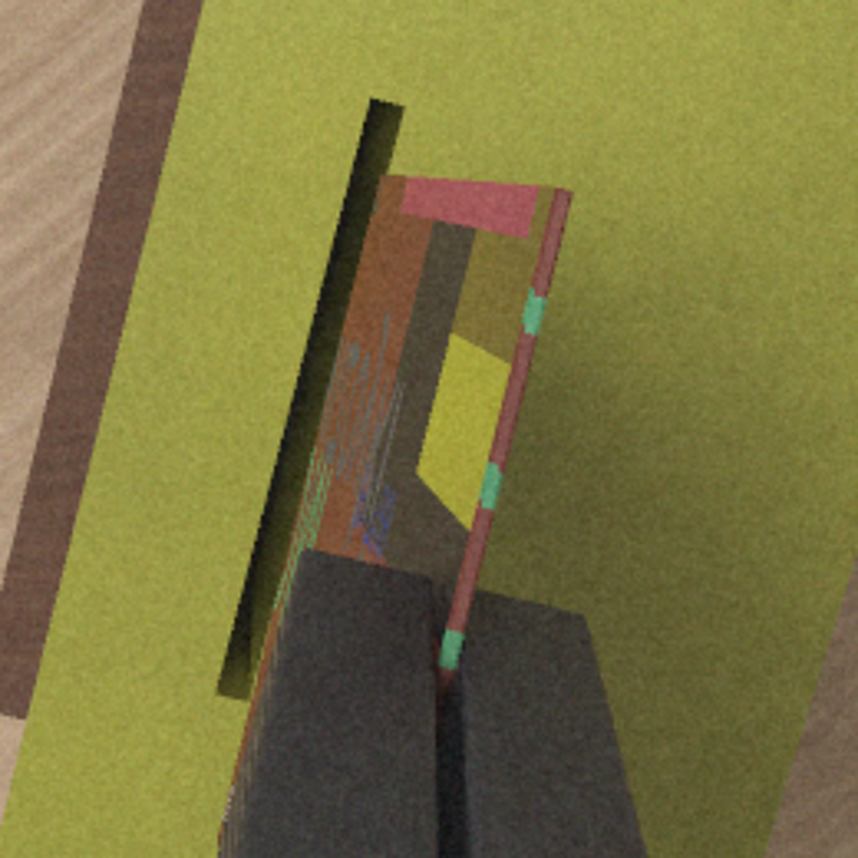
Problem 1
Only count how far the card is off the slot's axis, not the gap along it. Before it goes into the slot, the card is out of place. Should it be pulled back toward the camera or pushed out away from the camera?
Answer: Pulled back
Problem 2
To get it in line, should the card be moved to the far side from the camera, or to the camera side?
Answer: To the camera side, 1 mm.
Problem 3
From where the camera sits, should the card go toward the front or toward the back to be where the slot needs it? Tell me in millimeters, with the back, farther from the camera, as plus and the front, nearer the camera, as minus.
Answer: -1 mm
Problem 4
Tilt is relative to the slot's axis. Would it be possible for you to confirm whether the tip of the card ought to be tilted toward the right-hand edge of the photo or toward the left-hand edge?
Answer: It ought to be tilted toward the right-hand edge.
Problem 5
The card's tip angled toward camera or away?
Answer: away
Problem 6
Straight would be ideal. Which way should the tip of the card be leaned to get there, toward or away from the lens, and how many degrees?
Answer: Toward the lens, 10°
